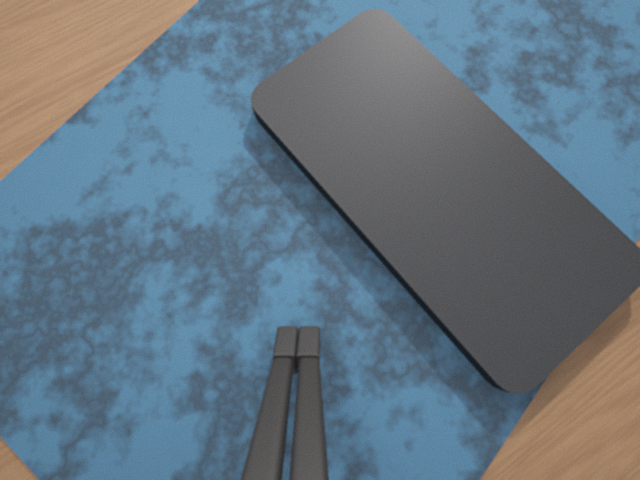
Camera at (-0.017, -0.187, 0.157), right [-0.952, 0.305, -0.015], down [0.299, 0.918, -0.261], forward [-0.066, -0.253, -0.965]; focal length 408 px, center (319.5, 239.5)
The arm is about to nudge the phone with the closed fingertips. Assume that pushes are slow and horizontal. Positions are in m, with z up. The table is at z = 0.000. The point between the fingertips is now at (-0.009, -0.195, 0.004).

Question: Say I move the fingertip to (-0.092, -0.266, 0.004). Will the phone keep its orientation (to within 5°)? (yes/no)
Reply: no

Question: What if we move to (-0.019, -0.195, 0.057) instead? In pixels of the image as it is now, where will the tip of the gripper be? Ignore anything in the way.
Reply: (327, 314)
